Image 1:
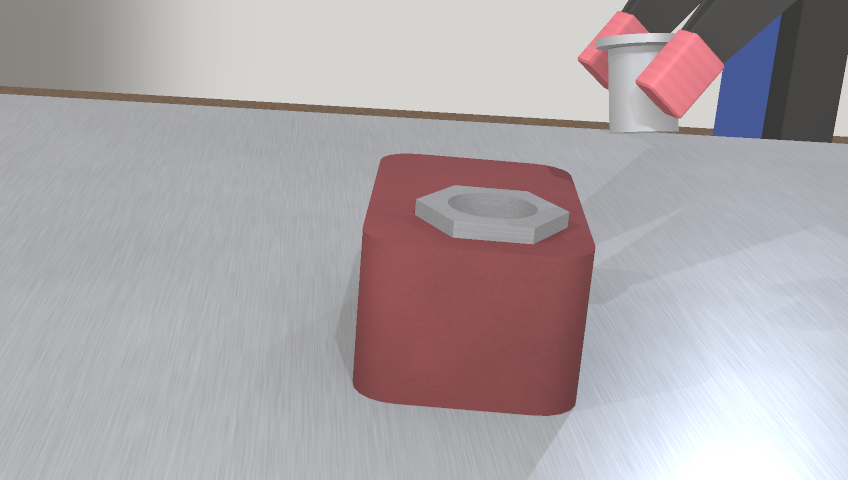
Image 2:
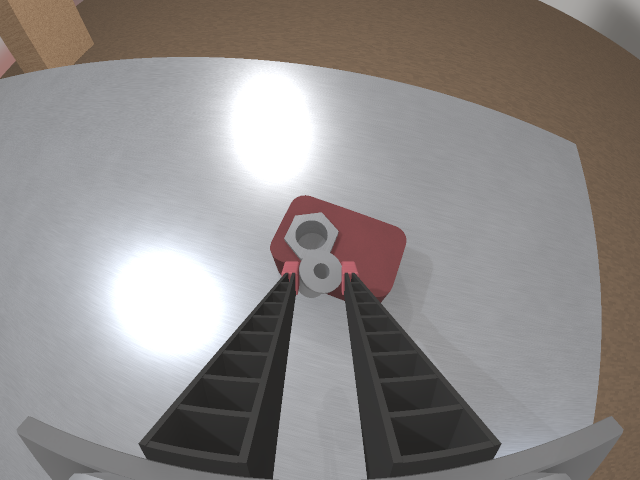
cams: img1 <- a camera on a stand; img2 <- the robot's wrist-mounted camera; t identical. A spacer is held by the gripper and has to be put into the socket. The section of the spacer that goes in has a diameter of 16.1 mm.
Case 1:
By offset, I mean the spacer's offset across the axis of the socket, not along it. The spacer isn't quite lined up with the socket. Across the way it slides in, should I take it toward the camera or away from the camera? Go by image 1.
toward
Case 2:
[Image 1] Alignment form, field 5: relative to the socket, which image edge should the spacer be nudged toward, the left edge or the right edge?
Left edge
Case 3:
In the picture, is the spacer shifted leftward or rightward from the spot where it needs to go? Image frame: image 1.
It's shifted rightward.
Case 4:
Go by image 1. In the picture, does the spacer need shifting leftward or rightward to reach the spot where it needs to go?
It needs shifting leftward.
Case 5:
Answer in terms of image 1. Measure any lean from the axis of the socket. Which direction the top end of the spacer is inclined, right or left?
It is inclined to the left.
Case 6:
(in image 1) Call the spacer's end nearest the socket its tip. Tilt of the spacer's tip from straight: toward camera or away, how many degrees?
Toward, 13°
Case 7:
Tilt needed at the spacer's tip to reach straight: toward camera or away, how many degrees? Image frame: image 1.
Away, 13°
